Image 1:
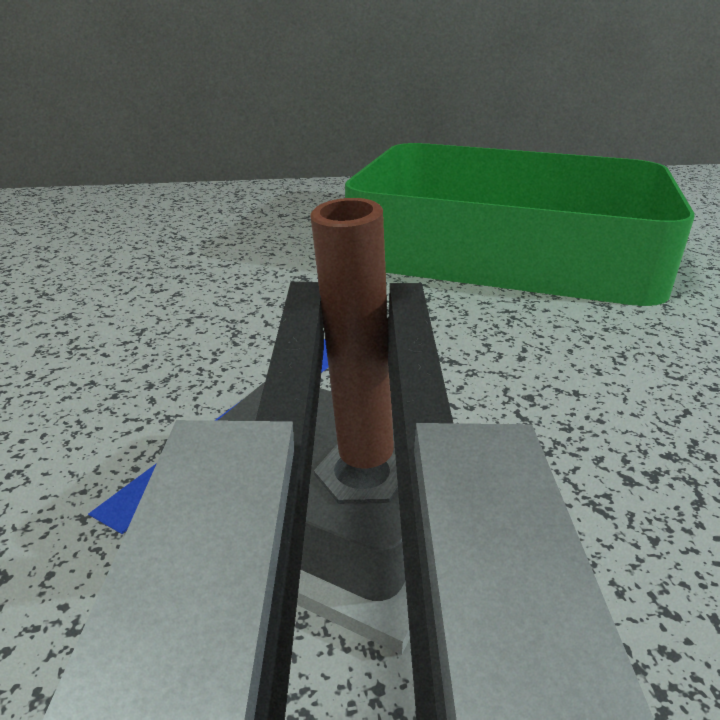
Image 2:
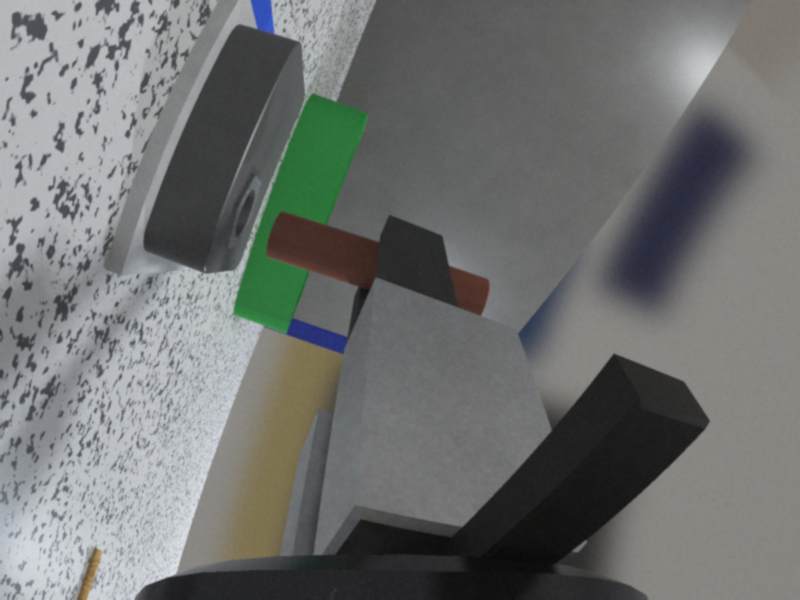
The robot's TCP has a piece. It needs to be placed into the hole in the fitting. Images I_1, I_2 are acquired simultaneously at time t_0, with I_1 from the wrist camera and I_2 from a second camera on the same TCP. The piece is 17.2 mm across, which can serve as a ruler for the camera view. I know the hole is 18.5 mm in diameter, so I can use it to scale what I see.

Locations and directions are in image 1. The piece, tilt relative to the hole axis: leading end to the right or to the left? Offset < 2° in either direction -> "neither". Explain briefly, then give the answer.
Leading end at (365, 448)
50 mm back along its center line: (354, 309)
If it were straight, that would be at (369, 301)
The difference has a component of 14.8 px to the left
At about 3.79 px/mm, that's 14.8 / 3.79 = 3.9 mm
Its tail end leans asin(3.9 / 50) = 4° that way, so its leading end points to the right
=> Right
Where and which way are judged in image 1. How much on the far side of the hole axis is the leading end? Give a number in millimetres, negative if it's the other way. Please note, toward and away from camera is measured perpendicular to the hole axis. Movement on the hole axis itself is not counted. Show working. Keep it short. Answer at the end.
Image 1: leading end at (365, 448), hole at (361, 469)
Image 2: leading end at (275, 234), hole at (245, 213)
Let g be the gap along the axis, d the offset away from image 1's camera, and s the offset to the right in image 1
s ≈ 1.1 mm
In image 1 it looks 6.5 mm out along the axis: 0.75 g + 0.66 d = 6.5
In image 2 it looks 12.7 mm out along the axis: 0.98 g + 0.17 d + 0.08 s = 12.7
Solving: g = 13.9 mm, d = -5.9 mm
=> -5.9
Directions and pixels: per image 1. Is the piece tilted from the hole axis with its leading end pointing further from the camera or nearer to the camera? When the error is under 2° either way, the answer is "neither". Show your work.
Leading end at (365, 448)
50 mm back along its center line: (354, 309)
If it were straight, that would be at (369, 301)
The difference has a component of 6.8 px nearer to the camera
At about 1.65 px/mm, that's 6.8 / 1.65 = 4.1 mm
Its tail end leans asin(4.1 / 50) = 5° that way, so its leading end points further from the camera
=> Further
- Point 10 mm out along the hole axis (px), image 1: (362, 445)
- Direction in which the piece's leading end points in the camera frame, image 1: [0.07, 0.81, 0.58]
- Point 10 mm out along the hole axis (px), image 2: (270, 222)
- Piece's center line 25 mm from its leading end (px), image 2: (342, 255)
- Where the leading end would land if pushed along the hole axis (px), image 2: (239, 221)
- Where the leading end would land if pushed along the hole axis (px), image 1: (365, 482)
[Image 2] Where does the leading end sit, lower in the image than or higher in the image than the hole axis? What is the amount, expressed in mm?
3.5 mm lower
